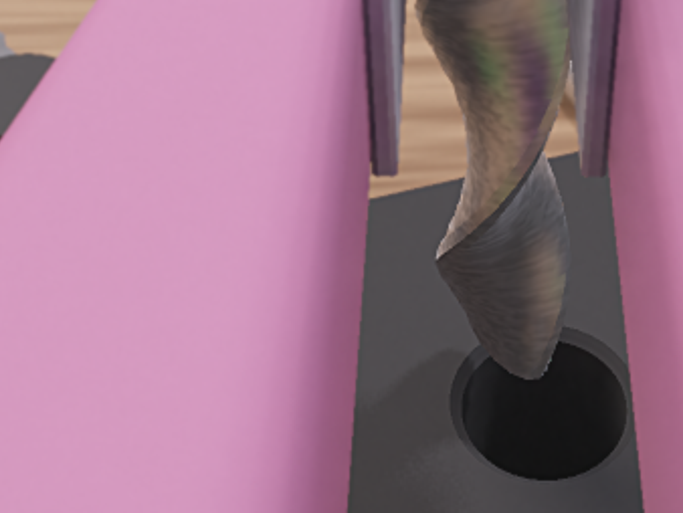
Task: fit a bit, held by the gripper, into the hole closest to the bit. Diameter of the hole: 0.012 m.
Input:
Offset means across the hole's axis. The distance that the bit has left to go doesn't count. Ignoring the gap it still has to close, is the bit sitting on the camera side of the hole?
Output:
No
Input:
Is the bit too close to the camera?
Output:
No.
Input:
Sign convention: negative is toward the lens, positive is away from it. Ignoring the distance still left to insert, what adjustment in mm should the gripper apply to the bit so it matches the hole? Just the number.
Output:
-1.6
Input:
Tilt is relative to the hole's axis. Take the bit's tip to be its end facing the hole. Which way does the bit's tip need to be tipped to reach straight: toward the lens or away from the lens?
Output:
Toward the lens, by 3.7°.
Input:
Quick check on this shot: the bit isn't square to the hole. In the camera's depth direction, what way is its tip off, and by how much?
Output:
Away from the camera, 3.7°
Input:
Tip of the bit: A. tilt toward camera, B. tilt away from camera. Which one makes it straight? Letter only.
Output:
A
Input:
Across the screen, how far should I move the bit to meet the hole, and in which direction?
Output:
2.8 mm to the right
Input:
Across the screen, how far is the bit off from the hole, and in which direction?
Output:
2.8 mm to the left
